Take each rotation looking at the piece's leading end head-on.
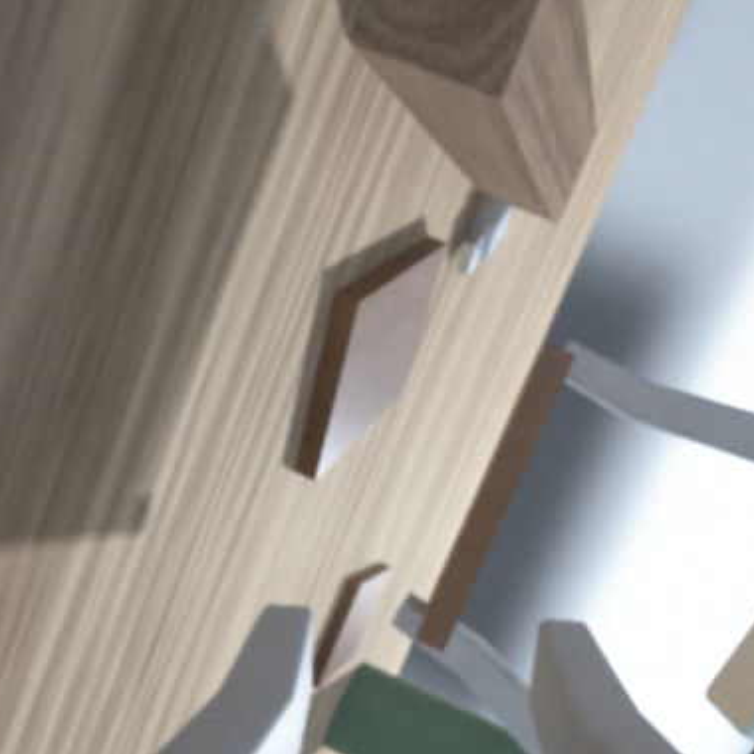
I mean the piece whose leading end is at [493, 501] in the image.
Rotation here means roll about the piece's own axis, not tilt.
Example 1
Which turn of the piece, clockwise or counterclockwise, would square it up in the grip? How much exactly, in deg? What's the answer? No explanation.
9° clockwise
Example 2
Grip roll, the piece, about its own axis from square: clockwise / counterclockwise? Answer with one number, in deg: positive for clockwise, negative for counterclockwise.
-9
